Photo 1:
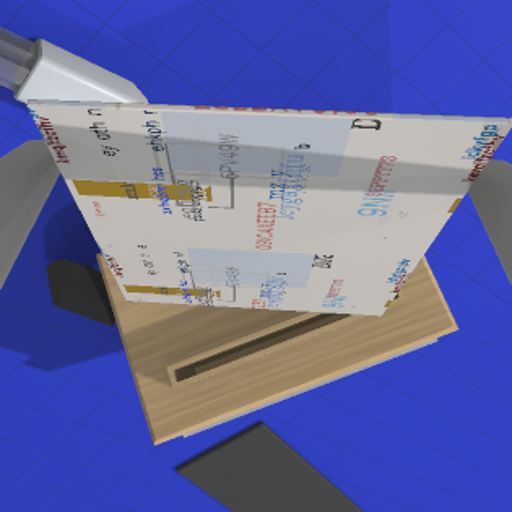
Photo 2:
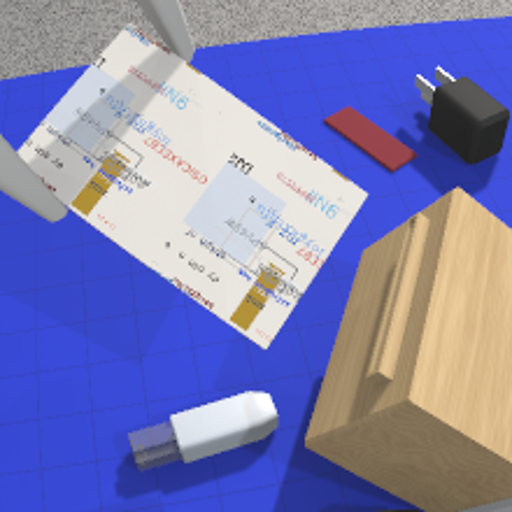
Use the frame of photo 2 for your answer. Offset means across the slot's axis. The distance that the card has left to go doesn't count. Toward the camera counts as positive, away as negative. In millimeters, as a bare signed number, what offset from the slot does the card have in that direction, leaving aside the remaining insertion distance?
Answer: -2.5
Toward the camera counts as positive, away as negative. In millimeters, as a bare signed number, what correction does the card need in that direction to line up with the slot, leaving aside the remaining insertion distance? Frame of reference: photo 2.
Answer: 2.5
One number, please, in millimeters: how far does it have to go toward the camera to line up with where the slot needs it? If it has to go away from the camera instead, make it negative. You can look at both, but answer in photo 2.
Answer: +2.5 mm
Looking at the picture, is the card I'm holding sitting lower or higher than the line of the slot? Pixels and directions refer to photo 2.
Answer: lower
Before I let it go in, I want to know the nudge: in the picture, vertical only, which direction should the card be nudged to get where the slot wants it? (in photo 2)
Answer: Up
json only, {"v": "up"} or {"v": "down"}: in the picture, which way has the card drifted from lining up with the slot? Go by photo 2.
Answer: {"v": "down"}
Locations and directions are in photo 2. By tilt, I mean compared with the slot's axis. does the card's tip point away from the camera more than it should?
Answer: no
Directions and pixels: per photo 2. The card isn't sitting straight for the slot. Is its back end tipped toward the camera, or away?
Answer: Away
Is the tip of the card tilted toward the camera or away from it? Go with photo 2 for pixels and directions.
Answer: toward
